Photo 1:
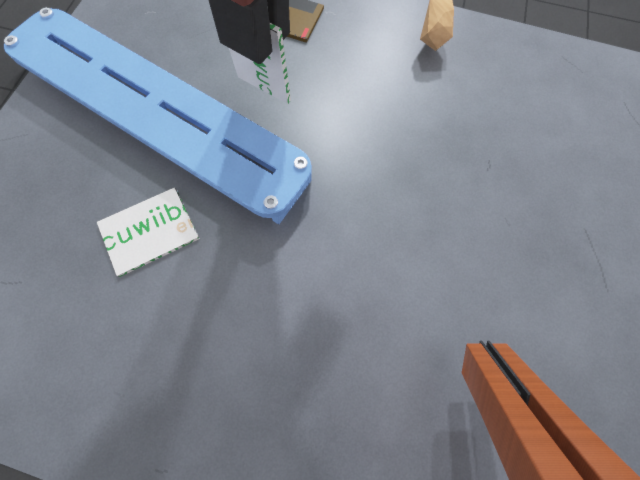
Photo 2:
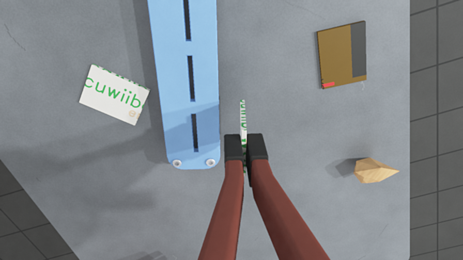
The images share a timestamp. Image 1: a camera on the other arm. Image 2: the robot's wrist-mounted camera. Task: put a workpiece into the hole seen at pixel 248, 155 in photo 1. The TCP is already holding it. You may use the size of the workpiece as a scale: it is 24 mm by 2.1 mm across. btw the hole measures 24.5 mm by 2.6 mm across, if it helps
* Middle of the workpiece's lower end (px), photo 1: (264, 88)
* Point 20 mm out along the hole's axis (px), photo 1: (237, 122)
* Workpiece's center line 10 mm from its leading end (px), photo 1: (259, 69)
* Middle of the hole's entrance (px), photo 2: (194, 133)
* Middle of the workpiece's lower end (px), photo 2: (242, 120)
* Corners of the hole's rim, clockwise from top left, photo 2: (190, 114), (195, 113), (198, 152), (193, 152)
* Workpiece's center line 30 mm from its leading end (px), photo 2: (243, 151)
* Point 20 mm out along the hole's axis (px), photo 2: (192, 154)
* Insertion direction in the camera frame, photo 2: [-0.03, -0.50, 0.87]
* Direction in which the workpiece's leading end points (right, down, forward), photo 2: [0.01, -0.48, 0.88]
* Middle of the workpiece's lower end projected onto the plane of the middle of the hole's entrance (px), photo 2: (241, 116)
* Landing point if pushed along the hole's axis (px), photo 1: (265, 97)
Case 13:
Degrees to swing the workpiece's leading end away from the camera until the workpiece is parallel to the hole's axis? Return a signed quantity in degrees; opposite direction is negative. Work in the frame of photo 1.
-1
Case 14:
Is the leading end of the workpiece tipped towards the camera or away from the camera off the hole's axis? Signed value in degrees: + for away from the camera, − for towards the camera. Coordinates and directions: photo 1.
1
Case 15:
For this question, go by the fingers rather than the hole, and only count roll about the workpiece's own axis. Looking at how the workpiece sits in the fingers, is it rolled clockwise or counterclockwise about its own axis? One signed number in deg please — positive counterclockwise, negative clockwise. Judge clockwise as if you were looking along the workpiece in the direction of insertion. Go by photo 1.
0
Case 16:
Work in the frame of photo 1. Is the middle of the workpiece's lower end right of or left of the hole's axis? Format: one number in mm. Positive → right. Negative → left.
12.1
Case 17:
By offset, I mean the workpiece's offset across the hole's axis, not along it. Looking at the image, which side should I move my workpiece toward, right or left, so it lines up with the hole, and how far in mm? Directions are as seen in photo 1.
Left, 12.1 mm
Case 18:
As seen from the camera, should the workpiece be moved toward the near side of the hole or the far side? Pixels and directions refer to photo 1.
near
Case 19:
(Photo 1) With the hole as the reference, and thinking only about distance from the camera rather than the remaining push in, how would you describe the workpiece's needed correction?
Closer to the camera
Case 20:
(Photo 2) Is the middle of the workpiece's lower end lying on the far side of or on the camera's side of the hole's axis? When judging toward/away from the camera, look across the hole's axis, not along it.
Camera's side
